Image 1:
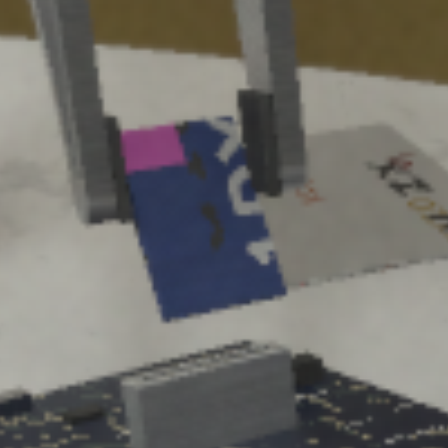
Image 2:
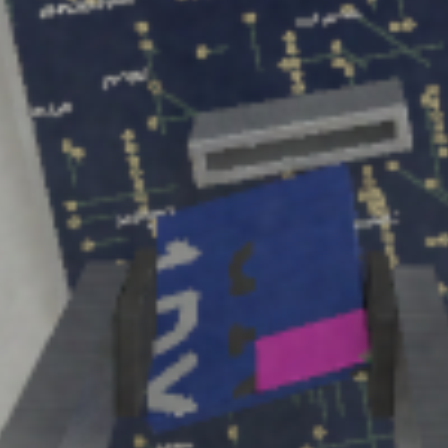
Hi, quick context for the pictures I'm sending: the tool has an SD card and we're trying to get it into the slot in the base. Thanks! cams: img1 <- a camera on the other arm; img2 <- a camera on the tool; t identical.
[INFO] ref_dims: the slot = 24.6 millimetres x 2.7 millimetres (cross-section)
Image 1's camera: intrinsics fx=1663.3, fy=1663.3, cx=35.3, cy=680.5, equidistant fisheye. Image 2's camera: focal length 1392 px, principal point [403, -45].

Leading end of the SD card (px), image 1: [226, 308]
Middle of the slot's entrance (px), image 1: [206, 362]
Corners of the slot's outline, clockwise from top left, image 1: [135, 378], [267, 344], [275, 347], [142, 381]
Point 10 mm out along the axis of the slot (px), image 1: [198, 302]
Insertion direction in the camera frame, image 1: [0.15, 0.89, 0.43]
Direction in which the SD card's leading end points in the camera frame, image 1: [0.28, 0.96, 0.09]
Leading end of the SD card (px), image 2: [253, 194]
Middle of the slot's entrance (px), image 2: [301, 146]
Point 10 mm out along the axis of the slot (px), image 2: [300, 171]
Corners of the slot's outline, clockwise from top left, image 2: [203, 153], [394, 119], [398, 139], [207, 174]
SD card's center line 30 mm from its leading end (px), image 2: [260, 382]
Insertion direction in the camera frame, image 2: [-0.06, -0.16, 0.98]
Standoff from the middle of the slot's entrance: 7.3 mm
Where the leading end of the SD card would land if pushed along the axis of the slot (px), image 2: [256, 175]
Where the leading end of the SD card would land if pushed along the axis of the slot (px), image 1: [232, 350]

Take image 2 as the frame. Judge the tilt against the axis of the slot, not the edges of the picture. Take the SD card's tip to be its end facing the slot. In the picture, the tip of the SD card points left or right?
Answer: left

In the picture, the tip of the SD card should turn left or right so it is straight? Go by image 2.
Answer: right

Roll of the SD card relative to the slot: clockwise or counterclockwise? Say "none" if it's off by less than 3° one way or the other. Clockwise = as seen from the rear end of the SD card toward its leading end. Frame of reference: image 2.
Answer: Counterclockwise

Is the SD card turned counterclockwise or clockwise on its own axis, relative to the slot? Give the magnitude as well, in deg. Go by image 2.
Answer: Counterclockwise, 8.1°

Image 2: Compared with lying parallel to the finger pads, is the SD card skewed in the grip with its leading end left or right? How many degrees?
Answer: Left, 3.9°

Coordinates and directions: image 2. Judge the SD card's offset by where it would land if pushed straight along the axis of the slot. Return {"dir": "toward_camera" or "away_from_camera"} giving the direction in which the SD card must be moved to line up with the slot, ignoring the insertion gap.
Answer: {"dir": "toward_camera"}

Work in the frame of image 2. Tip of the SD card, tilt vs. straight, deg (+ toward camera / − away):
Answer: 20.7°

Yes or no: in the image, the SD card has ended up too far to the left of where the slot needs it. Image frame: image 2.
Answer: Yes

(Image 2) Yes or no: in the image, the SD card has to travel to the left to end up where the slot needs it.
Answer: No

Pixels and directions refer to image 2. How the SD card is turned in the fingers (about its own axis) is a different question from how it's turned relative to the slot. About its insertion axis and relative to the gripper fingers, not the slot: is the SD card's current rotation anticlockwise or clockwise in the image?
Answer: anticlockwise

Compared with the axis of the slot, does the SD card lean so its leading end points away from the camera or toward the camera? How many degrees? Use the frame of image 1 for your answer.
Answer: Toward, 19.2°
